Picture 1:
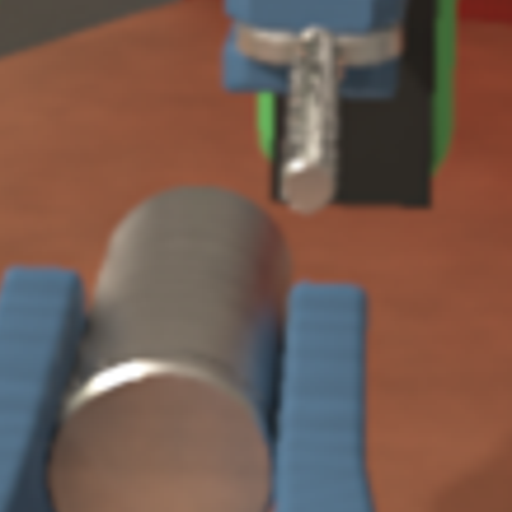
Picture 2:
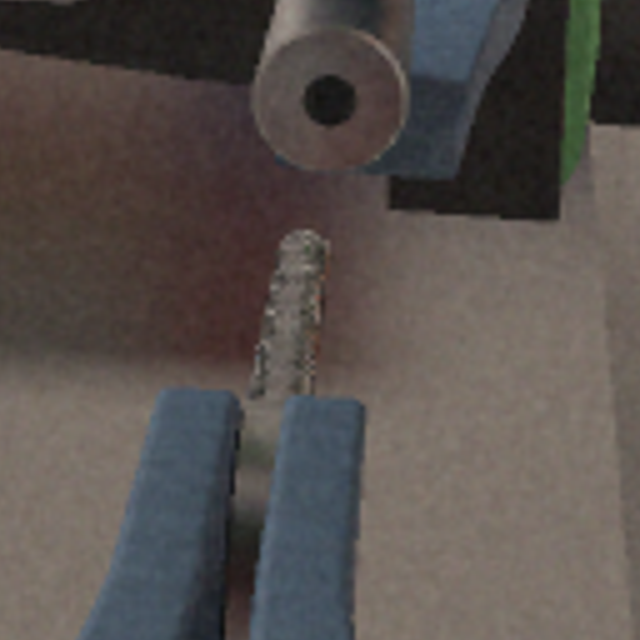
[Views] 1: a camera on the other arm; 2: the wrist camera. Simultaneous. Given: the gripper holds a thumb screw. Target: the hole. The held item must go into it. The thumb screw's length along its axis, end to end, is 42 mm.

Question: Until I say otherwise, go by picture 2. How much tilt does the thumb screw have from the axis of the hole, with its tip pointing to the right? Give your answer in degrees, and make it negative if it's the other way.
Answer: 0
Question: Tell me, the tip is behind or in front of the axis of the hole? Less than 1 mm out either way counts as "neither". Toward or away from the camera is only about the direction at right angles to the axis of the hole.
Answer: behind
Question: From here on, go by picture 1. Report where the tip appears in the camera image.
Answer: x=307, y=187
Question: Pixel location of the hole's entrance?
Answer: x=199, y=272
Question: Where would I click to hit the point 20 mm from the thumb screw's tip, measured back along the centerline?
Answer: x=314, y=94
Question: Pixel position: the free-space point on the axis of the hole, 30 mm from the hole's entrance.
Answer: x=230, y=114
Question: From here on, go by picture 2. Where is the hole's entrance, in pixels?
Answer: x=329, y=101
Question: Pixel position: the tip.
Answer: x=304, y=254
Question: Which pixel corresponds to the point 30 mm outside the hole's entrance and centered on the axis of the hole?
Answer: x=299, y=266
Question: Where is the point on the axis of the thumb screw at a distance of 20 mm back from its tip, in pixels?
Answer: x=280, y=389
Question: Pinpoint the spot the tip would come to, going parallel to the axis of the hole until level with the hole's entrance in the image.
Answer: x=318, y=180
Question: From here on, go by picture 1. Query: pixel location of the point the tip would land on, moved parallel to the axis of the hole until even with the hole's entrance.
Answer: x=302, y=266
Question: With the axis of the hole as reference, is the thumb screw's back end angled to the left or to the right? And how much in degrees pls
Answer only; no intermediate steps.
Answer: 0°
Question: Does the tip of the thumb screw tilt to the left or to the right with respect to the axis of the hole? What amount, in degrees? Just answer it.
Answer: 0°
